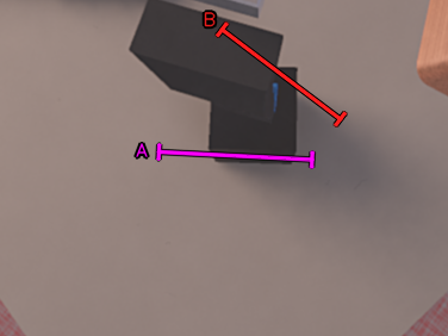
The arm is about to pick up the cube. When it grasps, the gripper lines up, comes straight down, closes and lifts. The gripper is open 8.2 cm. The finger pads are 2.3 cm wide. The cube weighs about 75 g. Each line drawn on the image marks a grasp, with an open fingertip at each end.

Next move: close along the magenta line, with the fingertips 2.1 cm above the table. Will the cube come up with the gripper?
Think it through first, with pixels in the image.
Open fingertips: (158, 151) and (312, 159)
Way in: clear.
The fingers overlap it by 2.2 cm from their tips.
Width at the pads: 4.4 cm
Once gripped, the pads press on it head-on.
Weight: about 75 g
Center of mass: (254, 117), 1.9 cm horizontally from the middle of where it's gripped
The pads can hold that.
Answer: Yes.
